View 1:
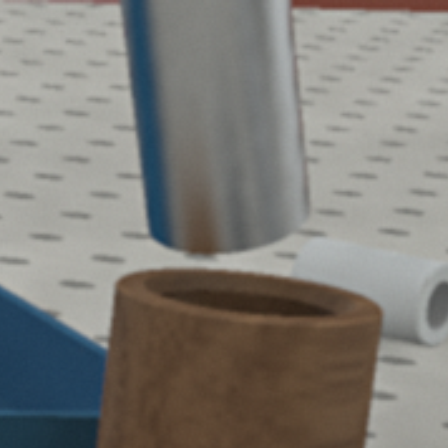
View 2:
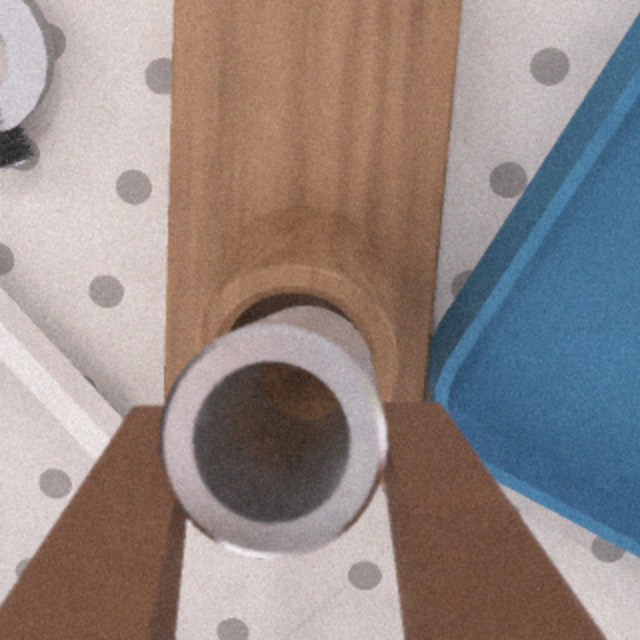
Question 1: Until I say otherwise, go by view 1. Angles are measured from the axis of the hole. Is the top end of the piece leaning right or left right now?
Left
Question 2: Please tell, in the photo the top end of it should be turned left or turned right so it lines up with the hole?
right
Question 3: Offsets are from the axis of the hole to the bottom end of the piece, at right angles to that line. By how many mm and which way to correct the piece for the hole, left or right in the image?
4 mm right
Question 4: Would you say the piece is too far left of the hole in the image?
Yes
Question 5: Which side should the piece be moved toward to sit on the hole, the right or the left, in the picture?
right
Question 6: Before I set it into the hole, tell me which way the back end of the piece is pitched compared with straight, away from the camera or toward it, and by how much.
Toward the camera by 17.3°
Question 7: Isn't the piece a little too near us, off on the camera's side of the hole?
Yes
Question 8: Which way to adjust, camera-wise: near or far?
Far.
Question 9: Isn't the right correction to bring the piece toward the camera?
No
